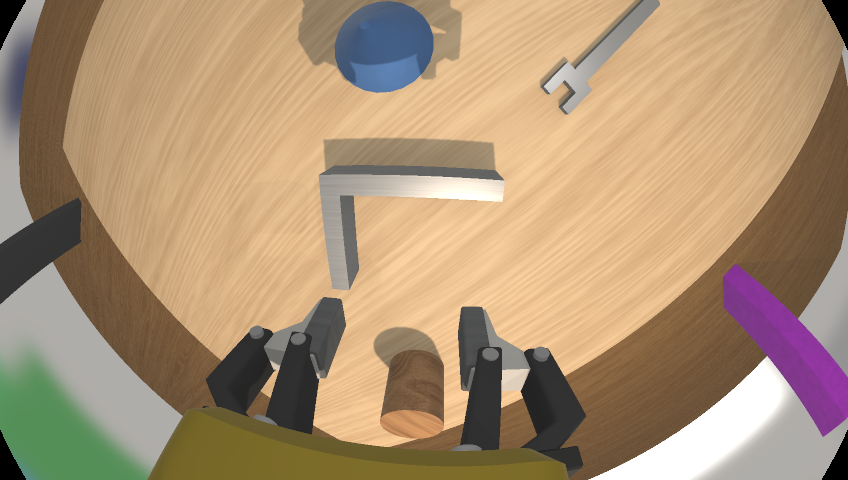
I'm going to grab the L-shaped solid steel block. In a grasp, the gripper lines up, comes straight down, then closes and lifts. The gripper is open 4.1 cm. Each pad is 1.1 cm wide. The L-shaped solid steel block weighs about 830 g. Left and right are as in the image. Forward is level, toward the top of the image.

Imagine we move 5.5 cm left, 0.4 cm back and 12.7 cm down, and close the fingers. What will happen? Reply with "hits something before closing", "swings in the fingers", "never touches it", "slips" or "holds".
holds

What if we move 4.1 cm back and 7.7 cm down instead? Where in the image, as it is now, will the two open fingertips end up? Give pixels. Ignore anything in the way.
[385, 286] and [448, 290]

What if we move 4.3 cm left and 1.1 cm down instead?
[260, 287] and [346, 297]
